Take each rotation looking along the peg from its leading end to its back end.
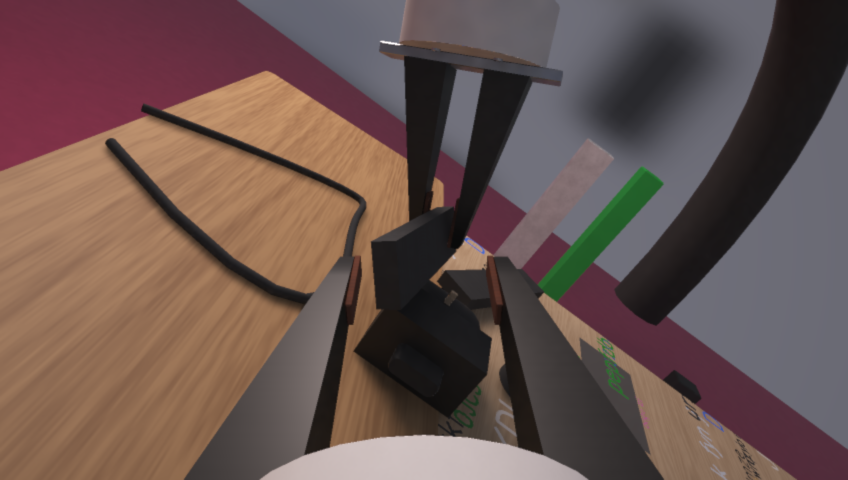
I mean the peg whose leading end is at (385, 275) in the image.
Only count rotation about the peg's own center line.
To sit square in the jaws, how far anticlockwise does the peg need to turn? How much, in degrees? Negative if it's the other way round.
-15
